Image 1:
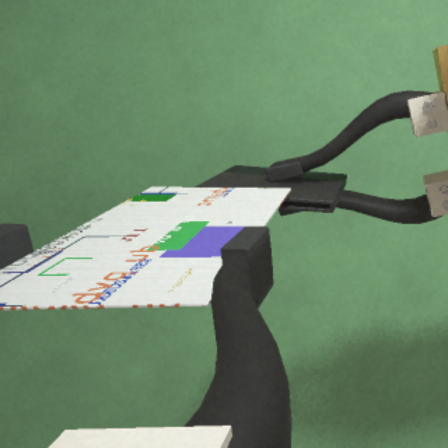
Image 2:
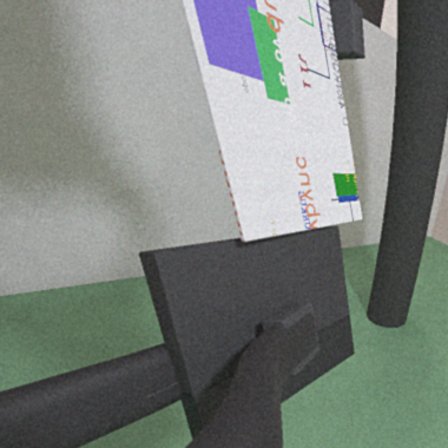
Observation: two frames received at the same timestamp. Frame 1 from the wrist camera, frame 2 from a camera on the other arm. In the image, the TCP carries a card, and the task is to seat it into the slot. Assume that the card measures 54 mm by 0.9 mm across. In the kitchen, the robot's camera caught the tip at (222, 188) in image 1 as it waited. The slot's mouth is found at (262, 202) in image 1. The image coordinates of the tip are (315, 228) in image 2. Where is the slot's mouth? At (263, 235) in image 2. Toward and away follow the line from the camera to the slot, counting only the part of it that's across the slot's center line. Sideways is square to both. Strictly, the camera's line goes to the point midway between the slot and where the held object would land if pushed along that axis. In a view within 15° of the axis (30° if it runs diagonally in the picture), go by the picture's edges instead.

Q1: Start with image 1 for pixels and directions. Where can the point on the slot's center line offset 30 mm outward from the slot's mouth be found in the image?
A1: (235, 226)
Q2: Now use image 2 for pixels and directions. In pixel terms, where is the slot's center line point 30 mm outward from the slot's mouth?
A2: (243, 125)
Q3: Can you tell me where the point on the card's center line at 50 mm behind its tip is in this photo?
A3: (281, 56)
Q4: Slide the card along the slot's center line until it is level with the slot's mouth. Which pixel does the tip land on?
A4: (315, 230)
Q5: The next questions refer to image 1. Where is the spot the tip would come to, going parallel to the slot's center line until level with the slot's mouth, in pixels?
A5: (223, 188)
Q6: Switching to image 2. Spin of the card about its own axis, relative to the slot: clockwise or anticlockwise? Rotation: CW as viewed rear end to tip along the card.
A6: anticlockwise
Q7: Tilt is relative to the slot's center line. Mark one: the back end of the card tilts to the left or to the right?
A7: left
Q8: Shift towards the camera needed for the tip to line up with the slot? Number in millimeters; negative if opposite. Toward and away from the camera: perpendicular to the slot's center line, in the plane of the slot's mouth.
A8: +7.0
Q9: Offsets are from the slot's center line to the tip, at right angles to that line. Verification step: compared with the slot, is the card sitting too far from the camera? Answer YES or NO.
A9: YES
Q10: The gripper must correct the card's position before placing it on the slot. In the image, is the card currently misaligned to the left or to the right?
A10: To the right
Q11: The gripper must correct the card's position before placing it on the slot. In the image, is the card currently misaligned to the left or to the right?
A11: To the right
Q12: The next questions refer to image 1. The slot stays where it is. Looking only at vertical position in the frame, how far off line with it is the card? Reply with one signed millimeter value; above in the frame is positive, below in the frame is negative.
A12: +6.3 mm
